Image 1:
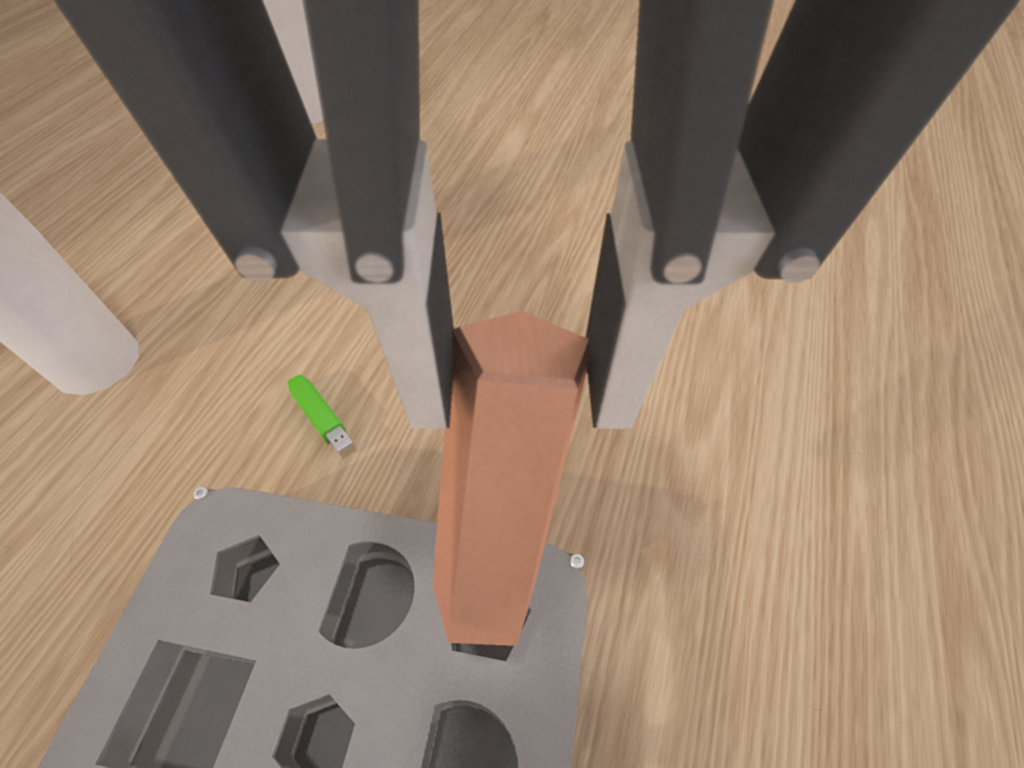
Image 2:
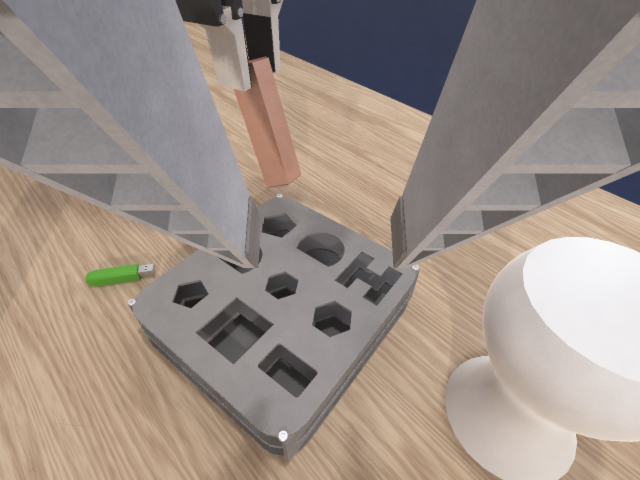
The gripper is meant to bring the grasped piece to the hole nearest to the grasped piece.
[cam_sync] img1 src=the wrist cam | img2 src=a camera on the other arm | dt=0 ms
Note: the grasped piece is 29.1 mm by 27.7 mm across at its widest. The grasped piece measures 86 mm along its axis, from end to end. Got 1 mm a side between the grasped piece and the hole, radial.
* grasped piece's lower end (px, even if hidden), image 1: [482, 604]
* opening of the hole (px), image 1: [486, 615]
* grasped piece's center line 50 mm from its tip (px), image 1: [504, 475]
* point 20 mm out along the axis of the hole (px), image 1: [484, 601]
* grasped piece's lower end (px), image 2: [282, 180]
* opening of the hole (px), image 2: [277, 224]
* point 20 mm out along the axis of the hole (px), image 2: [276, 207]
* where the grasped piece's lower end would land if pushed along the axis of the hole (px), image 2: [286, 227]
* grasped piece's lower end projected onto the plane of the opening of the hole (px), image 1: [488, 639]

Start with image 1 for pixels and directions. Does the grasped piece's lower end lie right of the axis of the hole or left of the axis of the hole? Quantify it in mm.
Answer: right, 1 mm

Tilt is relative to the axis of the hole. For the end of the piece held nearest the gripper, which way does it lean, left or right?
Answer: right

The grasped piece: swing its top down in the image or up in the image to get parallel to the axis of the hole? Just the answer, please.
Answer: down

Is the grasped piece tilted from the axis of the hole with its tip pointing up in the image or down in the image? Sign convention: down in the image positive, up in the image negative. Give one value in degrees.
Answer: +20

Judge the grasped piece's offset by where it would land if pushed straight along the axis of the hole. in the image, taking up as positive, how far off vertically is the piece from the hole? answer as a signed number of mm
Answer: -8 mm

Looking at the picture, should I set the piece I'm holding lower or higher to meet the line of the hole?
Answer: higher

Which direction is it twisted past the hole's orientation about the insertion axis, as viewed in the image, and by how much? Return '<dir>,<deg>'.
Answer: counterclockwise,11

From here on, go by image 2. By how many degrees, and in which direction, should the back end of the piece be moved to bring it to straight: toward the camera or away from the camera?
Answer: 18°, toward the camera

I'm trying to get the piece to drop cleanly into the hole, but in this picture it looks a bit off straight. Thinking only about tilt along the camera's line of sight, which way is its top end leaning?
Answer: Away from the camera

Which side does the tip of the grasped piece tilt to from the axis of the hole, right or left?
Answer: right

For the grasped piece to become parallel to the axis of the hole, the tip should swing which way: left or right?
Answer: left
